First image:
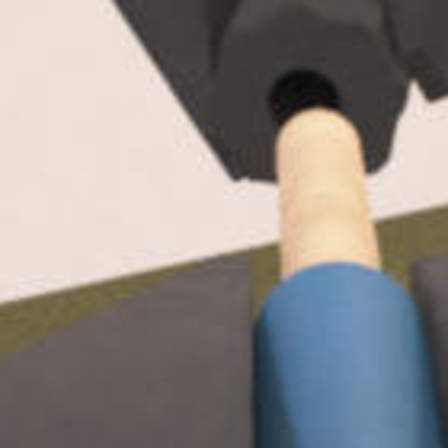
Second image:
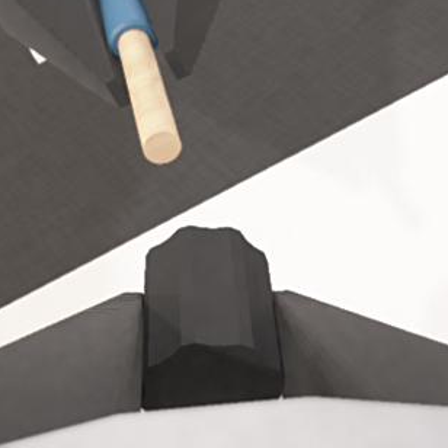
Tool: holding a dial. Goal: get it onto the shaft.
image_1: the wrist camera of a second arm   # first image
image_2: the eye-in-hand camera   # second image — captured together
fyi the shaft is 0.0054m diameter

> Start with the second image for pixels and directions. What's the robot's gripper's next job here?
Tilt the dial's back end 8° right, pivoting on its leading end. Shift the dial 1.1 mm left and 3.3 mm toward the camera. Then slide it straight on.
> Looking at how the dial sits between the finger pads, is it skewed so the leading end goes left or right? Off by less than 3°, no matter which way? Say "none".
none
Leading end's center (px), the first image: (304, 104)
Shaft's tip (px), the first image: (318, 150)
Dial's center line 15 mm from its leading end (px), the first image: (324, 45)
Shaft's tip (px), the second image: (162, 147)
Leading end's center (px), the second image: (205, 271)
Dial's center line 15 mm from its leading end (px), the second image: (210, 363)
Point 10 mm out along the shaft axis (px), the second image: (173, 189)
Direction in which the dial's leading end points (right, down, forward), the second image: [0.02, -0.52, 0.85]
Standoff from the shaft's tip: 23.4 mm
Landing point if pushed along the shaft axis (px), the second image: (174, 163)
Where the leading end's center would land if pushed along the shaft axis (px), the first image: (313, 201)
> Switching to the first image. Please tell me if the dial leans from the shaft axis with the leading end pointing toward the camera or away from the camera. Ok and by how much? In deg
Away, 3°
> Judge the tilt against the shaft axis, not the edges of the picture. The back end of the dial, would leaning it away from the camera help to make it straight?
Yes
